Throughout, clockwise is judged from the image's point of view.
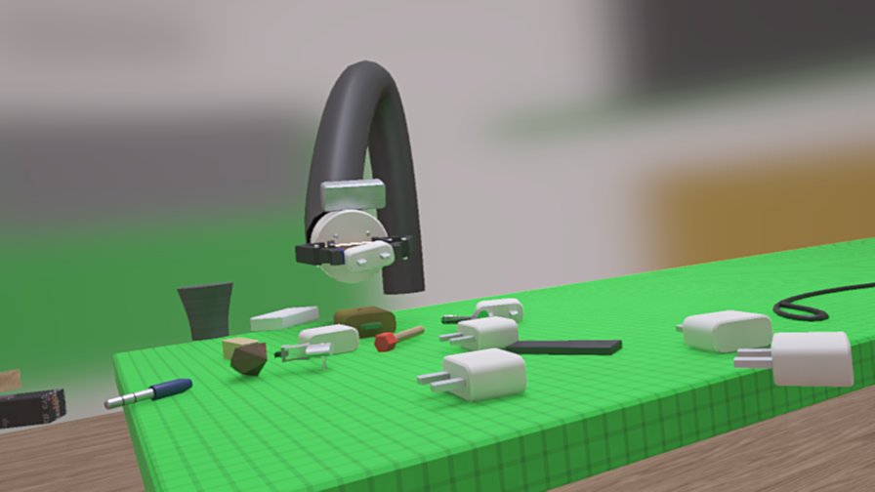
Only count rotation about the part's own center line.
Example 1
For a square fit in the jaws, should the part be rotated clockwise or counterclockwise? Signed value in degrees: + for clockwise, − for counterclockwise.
10
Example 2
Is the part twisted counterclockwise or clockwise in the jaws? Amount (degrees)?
10° counterclockwise
